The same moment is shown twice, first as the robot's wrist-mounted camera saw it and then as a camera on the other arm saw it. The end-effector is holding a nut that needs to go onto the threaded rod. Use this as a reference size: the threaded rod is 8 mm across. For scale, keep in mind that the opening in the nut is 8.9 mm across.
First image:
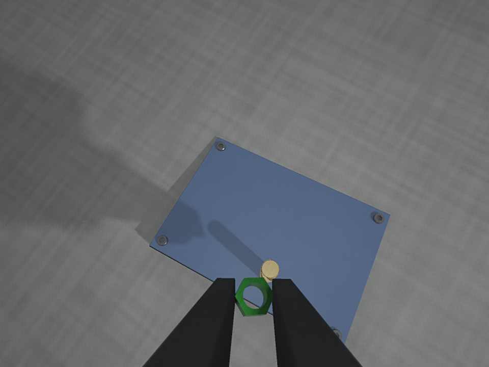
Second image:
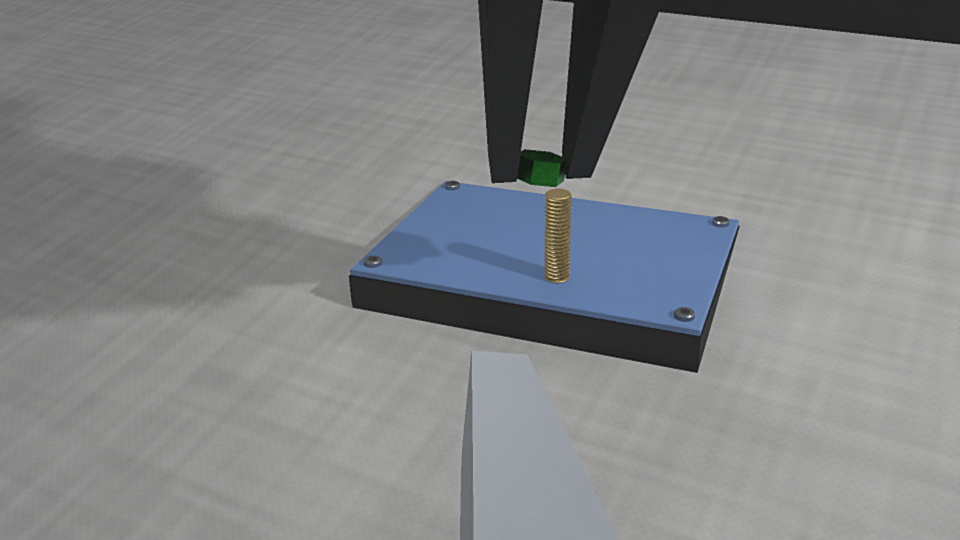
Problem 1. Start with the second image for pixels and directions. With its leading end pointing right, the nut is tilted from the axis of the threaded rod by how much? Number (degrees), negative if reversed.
-8.8
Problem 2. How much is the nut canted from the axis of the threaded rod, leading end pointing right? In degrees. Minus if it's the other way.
-8.8
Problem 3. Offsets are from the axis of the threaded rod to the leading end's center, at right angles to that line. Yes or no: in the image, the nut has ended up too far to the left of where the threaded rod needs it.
Yes
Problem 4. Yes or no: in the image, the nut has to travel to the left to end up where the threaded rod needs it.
No
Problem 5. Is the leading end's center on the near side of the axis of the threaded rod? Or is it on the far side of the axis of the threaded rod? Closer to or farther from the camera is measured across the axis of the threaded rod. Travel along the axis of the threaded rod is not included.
Near side
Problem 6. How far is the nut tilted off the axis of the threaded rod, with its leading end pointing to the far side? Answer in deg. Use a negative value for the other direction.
-8.2
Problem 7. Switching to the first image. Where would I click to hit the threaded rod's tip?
[270, 268]
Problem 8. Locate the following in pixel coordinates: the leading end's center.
[252, 298]
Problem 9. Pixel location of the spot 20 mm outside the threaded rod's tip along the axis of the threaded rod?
[273, 263]
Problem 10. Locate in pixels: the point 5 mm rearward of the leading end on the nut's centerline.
[254, 296]
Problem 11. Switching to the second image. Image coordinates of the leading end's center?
[538, 179]
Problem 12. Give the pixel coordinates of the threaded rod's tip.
[558, 193]
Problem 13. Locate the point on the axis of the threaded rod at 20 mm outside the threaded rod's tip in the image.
[559, 129]
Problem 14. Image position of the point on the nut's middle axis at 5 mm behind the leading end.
[541, 162]
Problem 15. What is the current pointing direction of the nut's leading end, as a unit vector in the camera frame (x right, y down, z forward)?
[-0.14, 0.93, 0.35]
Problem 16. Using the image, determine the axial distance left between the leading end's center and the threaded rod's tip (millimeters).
9.8
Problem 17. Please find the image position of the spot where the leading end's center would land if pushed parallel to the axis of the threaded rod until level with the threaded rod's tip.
[538, 211]
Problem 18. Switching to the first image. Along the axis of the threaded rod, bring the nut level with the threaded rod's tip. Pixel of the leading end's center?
[252, 298]
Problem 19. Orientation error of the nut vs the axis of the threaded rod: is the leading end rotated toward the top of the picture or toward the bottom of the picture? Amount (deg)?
6.5° down
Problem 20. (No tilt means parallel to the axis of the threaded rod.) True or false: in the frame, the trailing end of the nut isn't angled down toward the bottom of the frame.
True
